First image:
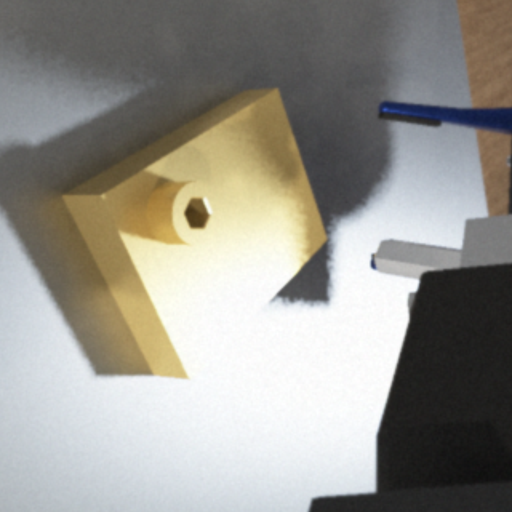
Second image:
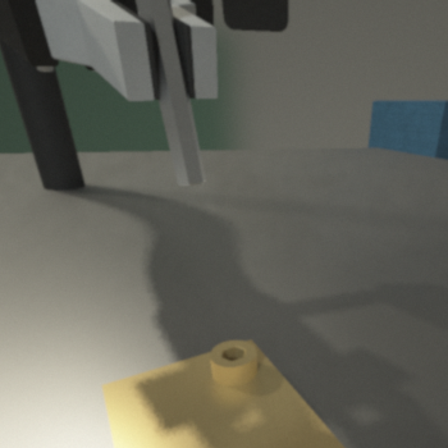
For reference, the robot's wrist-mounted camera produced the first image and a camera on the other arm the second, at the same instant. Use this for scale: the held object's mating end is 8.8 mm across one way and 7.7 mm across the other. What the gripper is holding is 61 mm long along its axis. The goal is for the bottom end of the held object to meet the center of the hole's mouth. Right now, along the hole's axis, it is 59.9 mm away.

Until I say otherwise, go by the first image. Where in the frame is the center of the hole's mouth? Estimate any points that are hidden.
(198, 213)

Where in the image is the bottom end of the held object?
(383, 255)

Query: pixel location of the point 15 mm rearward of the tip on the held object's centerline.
(440, 264)

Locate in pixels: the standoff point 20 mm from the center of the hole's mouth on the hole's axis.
(259, 213)

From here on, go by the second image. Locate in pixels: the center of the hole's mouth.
(233, 353)

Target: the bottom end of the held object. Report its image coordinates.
(192, 183)

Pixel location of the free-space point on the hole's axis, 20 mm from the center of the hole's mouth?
(229, 306)

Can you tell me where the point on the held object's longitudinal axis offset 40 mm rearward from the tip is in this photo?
(158, 23)

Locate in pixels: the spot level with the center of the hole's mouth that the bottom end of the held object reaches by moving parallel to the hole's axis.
(211, 343)

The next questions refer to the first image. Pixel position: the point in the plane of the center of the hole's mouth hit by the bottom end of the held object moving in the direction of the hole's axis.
(179, 249)

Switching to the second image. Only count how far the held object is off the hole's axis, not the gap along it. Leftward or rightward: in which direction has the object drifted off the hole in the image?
Leftward

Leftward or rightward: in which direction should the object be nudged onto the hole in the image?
Rightward

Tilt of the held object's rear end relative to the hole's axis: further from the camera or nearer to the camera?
Further

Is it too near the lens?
No

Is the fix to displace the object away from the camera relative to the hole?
No

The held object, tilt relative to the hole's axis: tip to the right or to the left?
Right

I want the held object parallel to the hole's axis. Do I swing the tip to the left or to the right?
Left

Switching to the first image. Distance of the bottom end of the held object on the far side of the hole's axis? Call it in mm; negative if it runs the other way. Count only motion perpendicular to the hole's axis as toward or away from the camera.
-6

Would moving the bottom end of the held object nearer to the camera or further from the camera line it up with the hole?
Further

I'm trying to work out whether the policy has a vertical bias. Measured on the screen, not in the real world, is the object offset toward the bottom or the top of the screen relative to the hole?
Bottom

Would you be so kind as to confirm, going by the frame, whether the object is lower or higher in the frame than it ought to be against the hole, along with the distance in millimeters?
Lower, 10 mm
